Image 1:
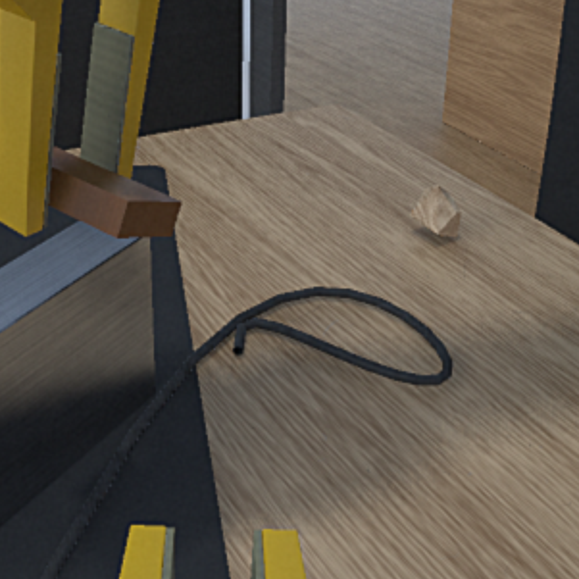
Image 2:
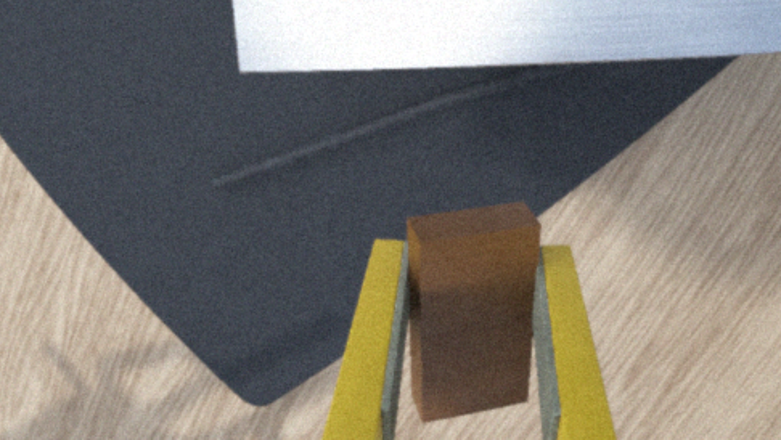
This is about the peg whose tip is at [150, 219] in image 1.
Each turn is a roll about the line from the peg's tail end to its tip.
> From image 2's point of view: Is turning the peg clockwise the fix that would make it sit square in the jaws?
yes
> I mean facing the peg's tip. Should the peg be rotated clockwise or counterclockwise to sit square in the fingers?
counterclockwise
